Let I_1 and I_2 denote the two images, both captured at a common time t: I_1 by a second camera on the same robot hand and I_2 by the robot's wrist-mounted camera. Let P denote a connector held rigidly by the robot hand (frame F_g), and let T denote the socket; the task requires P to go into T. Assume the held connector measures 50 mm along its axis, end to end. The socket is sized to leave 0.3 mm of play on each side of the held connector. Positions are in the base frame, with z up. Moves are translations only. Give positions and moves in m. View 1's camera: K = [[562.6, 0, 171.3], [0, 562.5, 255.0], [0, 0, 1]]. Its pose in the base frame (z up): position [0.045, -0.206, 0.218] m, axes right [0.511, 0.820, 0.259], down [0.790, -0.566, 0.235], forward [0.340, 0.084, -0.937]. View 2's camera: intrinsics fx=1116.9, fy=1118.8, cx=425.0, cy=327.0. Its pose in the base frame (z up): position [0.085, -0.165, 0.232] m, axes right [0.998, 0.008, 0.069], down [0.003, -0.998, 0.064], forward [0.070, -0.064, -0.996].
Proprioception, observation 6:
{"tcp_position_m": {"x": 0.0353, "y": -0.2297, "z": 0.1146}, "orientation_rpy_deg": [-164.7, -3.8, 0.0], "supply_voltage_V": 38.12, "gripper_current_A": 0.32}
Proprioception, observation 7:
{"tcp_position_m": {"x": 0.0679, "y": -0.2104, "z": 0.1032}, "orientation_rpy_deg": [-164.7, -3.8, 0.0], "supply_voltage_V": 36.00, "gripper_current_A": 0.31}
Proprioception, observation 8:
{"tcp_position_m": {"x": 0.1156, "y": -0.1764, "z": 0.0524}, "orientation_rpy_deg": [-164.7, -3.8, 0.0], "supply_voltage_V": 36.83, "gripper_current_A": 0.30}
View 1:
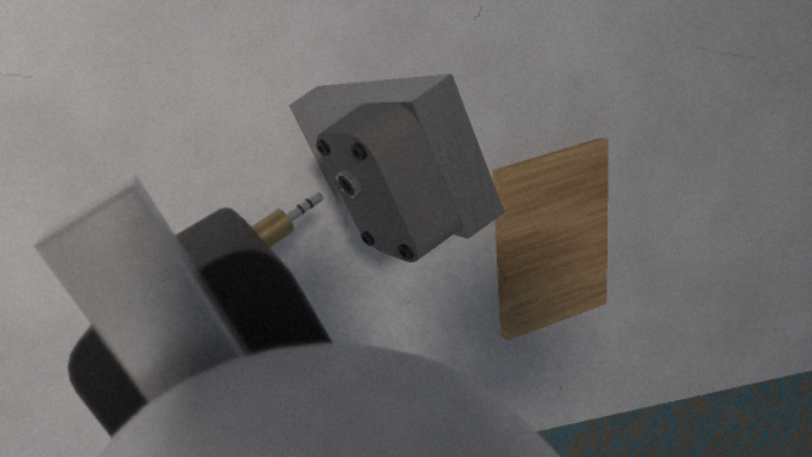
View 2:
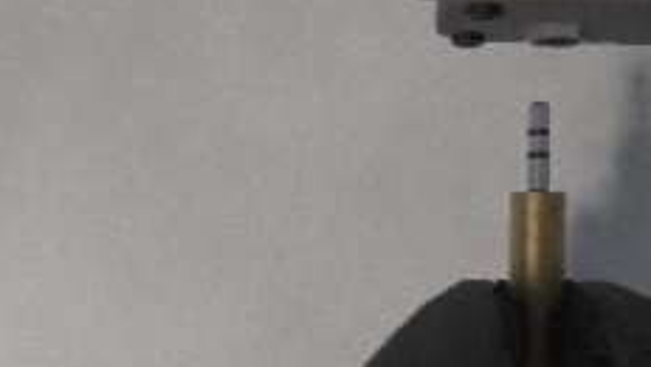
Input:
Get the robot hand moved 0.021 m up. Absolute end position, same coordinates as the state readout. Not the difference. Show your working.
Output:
Now at {"x": 0.1156, "y": -0.1764, "z": 0.0524}
Move by {"x": 0.0000, "y": 0.0000, "z": 0.0210}
x: 0.1156 + 0.0000 = 0.1156
y: -0.1764 + 0.0000 = -0.1764
z: 0.0524 + 0.0210 = 0.0734
=> {"x": 0.1156, "y": -0.1764, "z": 0.0734}

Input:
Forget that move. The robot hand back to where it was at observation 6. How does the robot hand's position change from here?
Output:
{"x": -0.0803, "y": -0.0533, "z": 0.0622}

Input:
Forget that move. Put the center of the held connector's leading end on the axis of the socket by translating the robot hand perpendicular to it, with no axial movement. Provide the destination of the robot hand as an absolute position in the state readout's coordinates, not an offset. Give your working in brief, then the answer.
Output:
Now at {"x": 0.1156, "y": -0.1764, "z": 0.0524}
Move by {"x": 0.0027, "y": 0.0000, "z": -0.0008}
x: 0.1156 + 0.0027 = 0.1183
y: -0.1764 + 0.0000 = -0.1764
z: 0.0524 - 0.0008 = 0.0516
=> {"x": 0.1183, "y": -0.1764, "z": 0.0516}
